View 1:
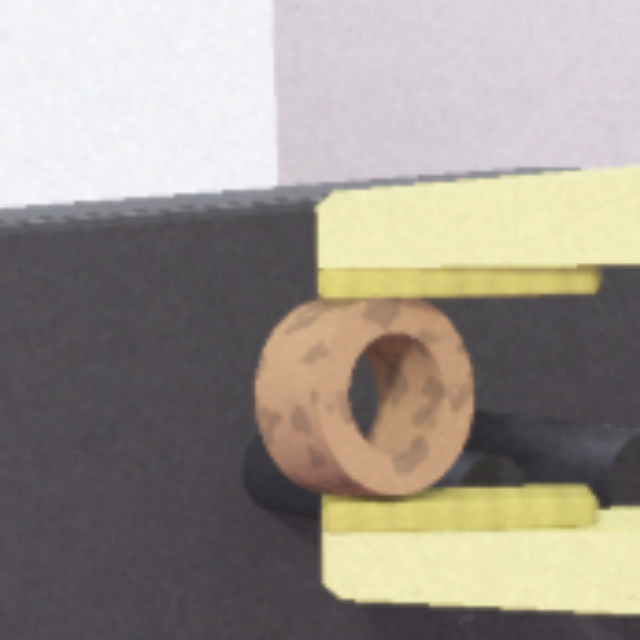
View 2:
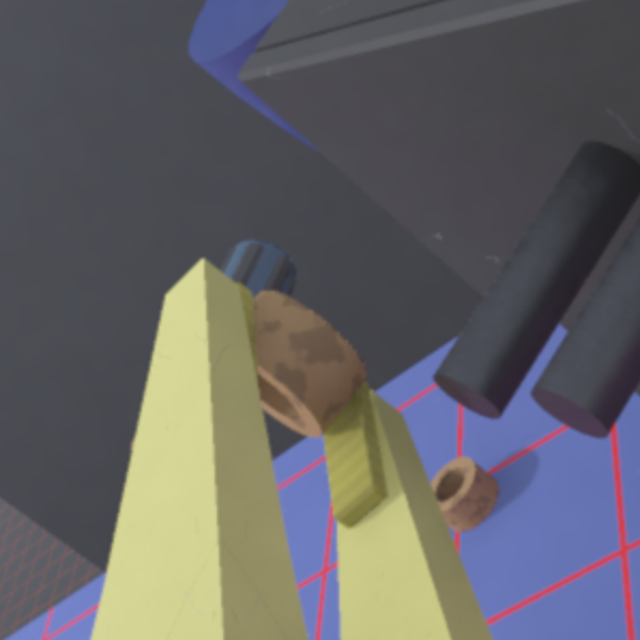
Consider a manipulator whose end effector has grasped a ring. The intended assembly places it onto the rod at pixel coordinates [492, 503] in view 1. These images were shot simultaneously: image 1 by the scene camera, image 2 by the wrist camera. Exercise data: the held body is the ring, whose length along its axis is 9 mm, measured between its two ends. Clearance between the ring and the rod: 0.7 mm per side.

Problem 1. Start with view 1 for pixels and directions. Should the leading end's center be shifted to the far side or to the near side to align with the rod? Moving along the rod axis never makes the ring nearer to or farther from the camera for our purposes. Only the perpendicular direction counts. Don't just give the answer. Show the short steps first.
View 1: leading end at [331, 397], rod at [492, 503]
View 2: leading end at [313, 335], rod at [466, 397]
Let g be the gap along the axis, d the offset away from view 1's camera, and s the offset downward in view 1
s ≈ -6.7 mm
In view 1 it looks -14.3 mm out along the axis: 0.65 g + 0.76 d + 0.02 s = -14.3
In view 2 it looks 3.3 mm out along the axis: 0.97 g - 0.18 d + 0.17 s = 3.3
Solving: g = 1.0 mm, d = -19.5 mm
Answer: Far side
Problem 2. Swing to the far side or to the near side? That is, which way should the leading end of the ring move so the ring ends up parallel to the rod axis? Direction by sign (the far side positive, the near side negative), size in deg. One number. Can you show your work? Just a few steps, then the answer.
Leading end at [331, 397]
10 mm back along its center line: [407, 394]
If it were straight, that would be at [407, 407]
The difference has a component of 2.2 px to the near side
At about 9.89 px/mm, that's 2.2 / 9.89 = 0.2 mm
Its tail end leans asin(0.2 / 10) = 1° that way, so its leading end points to the far side
Answer: -1
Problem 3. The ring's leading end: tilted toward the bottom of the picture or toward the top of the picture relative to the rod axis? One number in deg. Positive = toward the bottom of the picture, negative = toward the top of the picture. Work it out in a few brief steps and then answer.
Leading end at [331, 397]
10 mm back along its center line: [407, 394]
If it were straight, that would be at [407, 407]
The difference has a component of 12.9 px toward the top of the picture
At about 12.91 px/mm, that's 12.9 / 12.91 = 1.0 mm
Its tail end leans asin(1.0 / 10) = 6° that way, so its leading end points toward the bottom of the picture
Answer: 6
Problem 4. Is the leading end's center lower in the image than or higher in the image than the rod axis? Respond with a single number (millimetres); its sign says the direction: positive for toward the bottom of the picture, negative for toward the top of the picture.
-6.7
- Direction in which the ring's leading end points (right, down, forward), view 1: [-0.59, -0.10, 0.80]
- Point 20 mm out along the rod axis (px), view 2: [366, 554]
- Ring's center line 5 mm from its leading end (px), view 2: [286, 367]
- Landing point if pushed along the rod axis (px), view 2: [317, 328]
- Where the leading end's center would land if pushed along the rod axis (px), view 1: [324, 396]
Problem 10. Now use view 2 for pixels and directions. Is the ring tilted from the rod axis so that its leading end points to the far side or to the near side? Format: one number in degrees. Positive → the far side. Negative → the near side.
3
